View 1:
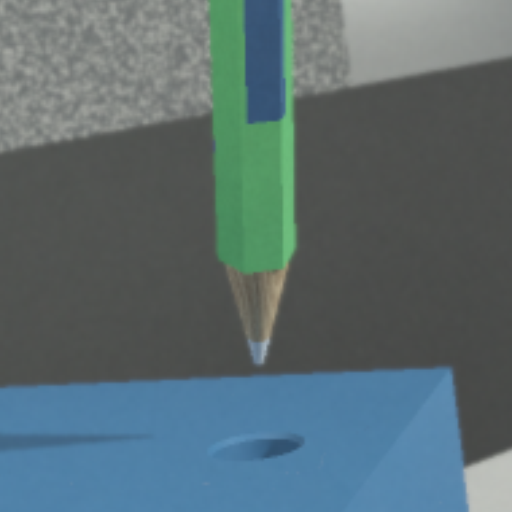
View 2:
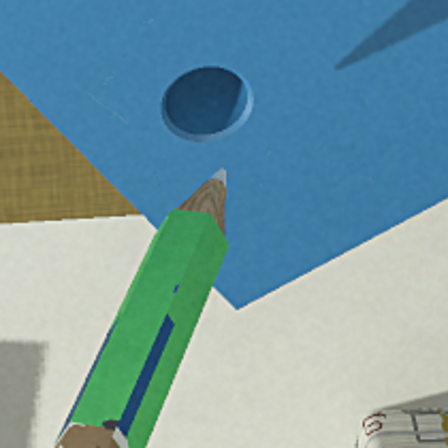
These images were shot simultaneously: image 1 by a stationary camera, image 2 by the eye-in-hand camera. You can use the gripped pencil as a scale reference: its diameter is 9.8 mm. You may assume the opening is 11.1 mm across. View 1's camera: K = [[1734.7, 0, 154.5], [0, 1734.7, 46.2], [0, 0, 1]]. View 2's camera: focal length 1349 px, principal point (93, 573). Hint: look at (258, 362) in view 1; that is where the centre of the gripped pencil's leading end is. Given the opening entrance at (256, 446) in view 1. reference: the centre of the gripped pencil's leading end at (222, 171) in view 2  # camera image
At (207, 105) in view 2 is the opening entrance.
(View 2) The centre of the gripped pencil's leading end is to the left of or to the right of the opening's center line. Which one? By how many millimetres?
0.6 mm right
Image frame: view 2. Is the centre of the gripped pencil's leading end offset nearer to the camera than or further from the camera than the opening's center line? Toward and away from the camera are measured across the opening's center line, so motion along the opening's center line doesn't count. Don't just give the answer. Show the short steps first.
View 2: leading end at (222, 171), opening at (207, 105)
View 1: leading end at (258, 362), opening at (256, 446)
Let g be the gap along the axis, d the offset away from view 2's camera, and s the offset to the right in view 2
s ≈ 0.6 mm
In view 2 it looks 8.6 mm out along the axis: 0.63 g + 0.77 d = 8.6
In view 1 it looks 10.2 mm out along the axis: 0.97 g + 0.19 d + 0.18 s = 10.2
Solving: g = 9.8 mm, d = 3.2 mm
Answer: further
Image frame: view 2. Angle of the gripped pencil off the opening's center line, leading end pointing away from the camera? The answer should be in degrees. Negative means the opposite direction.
12
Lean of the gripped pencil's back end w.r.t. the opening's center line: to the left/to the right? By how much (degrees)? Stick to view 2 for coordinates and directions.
19° left
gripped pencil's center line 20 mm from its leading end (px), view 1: (255, 225)
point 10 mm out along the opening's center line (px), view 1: (245, 368)
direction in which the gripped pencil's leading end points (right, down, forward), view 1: [0.04, 0.92, 0.40]
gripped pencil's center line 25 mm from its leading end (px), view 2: (172, 283)
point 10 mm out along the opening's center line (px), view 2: (214, 155)
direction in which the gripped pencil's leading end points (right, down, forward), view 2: [0.30, -0.73, 0.62]
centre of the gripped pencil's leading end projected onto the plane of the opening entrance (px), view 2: (214, 122)
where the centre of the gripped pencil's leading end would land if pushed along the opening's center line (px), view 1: (268, 439)
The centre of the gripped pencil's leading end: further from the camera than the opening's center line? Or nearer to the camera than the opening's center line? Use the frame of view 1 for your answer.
further
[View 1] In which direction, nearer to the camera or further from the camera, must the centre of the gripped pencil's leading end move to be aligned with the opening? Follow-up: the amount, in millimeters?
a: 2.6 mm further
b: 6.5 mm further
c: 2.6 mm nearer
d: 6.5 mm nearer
c
